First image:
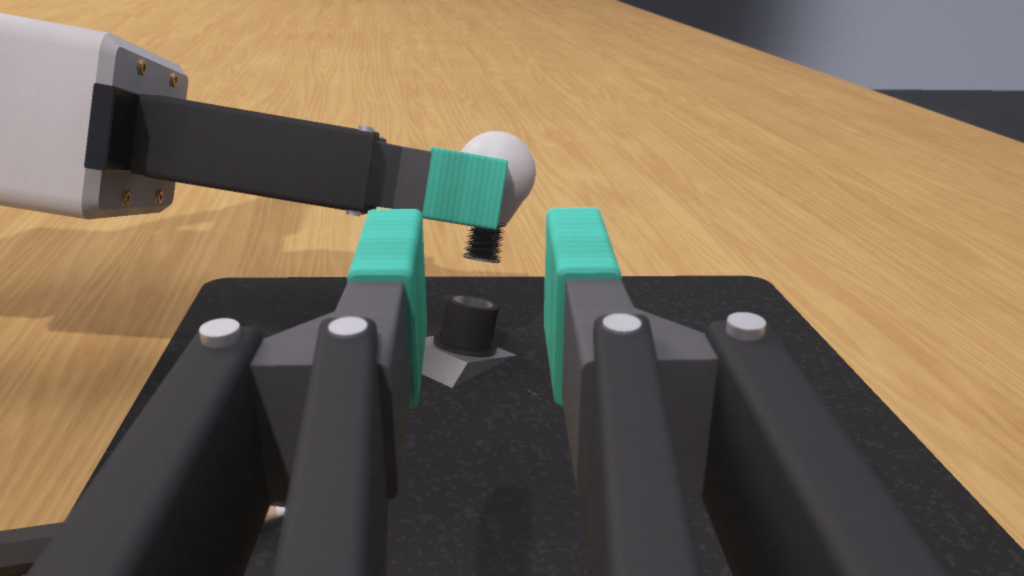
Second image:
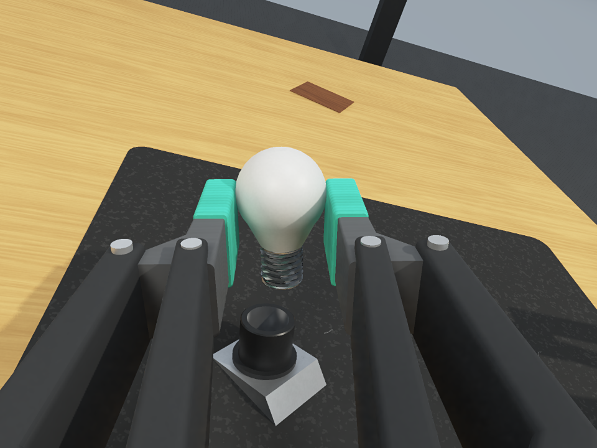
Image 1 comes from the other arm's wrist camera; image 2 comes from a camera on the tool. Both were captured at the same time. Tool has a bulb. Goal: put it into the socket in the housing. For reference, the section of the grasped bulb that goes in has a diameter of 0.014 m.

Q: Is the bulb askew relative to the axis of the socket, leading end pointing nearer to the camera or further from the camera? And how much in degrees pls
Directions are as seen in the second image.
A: Further, 1°

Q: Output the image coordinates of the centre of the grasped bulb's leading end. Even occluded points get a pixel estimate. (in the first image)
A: [481, 259]

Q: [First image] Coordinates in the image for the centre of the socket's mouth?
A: [473, 301]

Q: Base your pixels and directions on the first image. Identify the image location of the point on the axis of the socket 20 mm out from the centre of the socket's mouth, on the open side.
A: [483, 246]

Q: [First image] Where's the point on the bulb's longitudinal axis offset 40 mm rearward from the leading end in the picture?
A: [500, 145]

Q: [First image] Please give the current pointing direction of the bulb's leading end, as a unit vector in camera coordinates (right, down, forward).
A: [-0.17, 0.98, 0.10]

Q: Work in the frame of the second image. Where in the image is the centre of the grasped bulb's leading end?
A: [282, 279]

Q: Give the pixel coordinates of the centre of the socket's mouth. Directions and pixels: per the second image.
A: [268, 318]

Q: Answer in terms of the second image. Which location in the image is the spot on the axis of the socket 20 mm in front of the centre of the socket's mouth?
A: [272, 267]

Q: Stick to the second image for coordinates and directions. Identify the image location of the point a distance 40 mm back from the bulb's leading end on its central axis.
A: [280, 163]

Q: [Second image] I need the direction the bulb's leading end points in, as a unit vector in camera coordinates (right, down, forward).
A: [-0.01, 0.90, 0.44]

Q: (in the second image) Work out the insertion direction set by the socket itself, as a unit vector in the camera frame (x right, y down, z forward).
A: [-0.10, 0.91, 0.41]

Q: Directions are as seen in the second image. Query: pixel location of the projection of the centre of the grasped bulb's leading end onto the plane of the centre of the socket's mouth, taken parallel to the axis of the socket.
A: [277, 319]

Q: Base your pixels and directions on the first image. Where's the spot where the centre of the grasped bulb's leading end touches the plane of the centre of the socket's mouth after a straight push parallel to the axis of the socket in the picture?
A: [473, 303]
